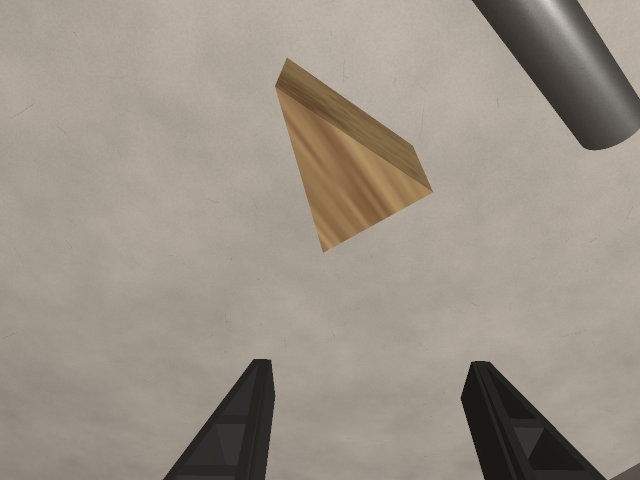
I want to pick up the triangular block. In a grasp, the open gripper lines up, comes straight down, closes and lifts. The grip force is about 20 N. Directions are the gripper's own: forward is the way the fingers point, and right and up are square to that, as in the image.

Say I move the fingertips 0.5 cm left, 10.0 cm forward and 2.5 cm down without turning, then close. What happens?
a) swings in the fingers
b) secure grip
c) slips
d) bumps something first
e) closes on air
e

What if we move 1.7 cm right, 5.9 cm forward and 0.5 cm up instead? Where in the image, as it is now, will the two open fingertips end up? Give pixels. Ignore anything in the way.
(339, 231) and (472, 231)

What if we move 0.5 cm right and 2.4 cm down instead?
(296, 433) and (466, 435)

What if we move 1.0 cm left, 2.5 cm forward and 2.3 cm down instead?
(255, 358) and (400, 359)

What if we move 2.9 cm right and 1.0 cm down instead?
(388, 405) and (572, 407)
